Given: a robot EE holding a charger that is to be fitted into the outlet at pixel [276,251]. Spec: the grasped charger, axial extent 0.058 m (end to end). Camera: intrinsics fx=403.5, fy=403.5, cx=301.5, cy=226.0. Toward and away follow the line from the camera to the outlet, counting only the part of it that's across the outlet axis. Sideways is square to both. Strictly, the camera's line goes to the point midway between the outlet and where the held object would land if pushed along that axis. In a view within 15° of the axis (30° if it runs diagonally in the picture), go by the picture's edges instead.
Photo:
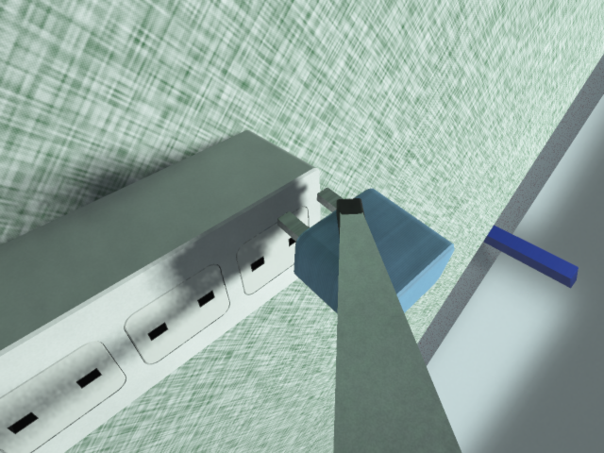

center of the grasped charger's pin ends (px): (302, 204)
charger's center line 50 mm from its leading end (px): (397, 281)
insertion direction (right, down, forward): [-0.68, -0.47, 0.56]
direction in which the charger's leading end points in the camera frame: [-0.68, -0.57, 0.46]
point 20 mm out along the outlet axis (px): (306, 274)
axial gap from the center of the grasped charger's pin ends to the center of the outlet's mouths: 7 mm
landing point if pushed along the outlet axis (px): (290, 197)
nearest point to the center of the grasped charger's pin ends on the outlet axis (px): (287, 259)
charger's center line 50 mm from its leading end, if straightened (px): (400, 268)

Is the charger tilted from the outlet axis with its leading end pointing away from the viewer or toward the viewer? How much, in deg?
toward, 7 deg

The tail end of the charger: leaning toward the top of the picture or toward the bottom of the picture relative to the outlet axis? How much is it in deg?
down, 4 deg

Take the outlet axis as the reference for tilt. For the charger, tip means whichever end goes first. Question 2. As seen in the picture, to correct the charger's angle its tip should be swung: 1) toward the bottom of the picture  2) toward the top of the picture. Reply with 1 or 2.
1

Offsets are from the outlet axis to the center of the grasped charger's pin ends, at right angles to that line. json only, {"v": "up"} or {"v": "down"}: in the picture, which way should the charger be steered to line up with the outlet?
{"v": "down"}

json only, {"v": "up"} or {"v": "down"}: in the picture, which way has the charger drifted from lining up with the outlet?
{"v": "up"}

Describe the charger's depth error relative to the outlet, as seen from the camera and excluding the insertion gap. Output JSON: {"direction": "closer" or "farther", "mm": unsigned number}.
{"direction": "closer", "mm": 15}

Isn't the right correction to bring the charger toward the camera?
No
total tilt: 8 deg
